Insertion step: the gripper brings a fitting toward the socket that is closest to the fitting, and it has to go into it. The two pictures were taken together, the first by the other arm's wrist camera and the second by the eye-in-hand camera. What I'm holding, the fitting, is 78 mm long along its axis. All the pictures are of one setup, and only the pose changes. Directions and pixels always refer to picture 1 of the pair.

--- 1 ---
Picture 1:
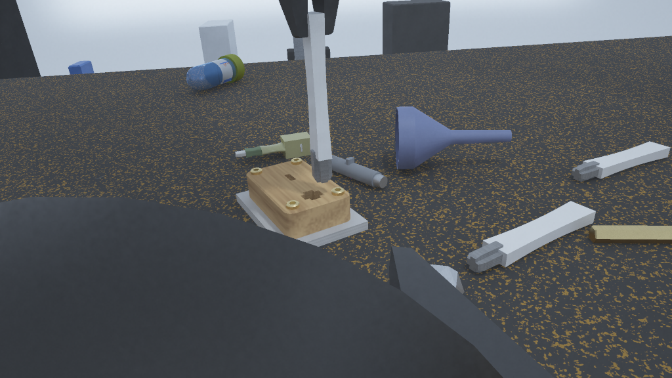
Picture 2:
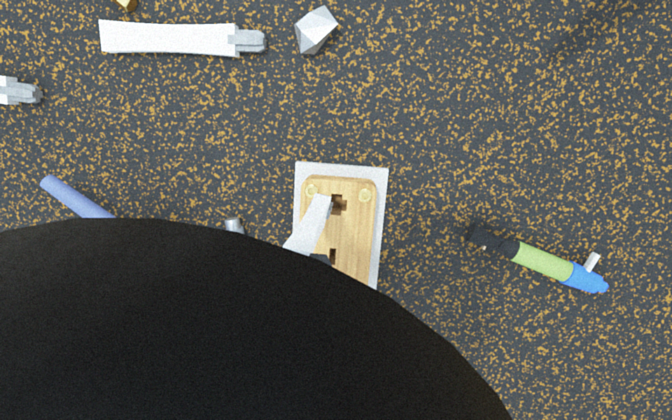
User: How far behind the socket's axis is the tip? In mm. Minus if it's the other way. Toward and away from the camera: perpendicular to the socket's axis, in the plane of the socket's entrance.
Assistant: 1

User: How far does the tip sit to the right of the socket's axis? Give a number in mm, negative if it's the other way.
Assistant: 6

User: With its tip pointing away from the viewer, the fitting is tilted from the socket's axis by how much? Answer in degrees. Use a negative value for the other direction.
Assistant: 0
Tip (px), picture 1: [322, 180]
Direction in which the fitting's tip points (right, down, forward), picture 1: [0.04, 0.90, 0.44]

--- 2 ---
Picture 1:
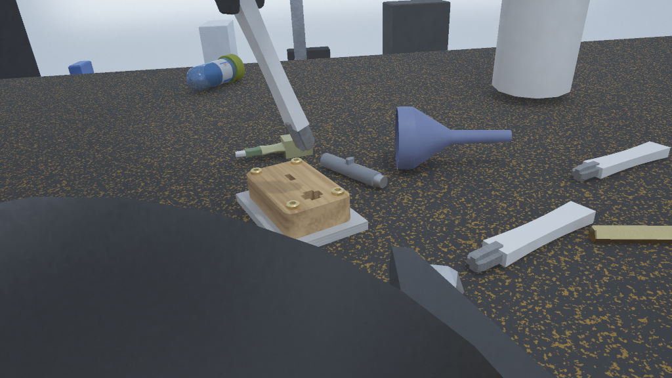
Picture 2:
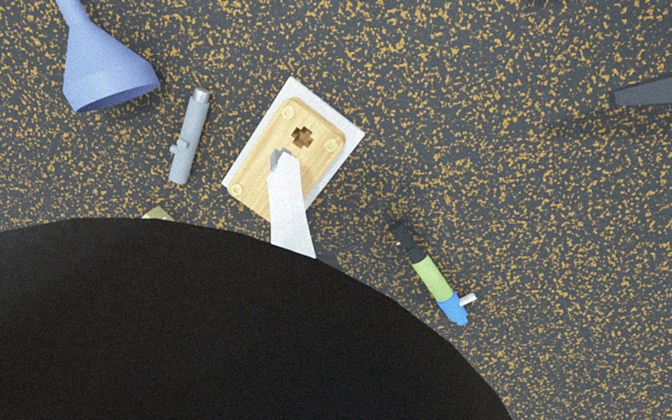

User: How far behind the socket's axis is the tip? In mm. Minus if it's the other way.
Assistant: 5

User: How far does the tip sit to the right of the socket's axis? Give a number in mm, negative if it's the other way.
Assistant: -1

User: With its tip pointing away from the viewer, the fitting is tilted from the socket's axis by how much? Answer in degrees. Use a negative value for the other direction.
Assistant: 9
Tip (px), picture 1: [307, 147]
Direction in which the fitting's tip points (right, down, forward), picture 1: [0.33, 0.76, 0.56]
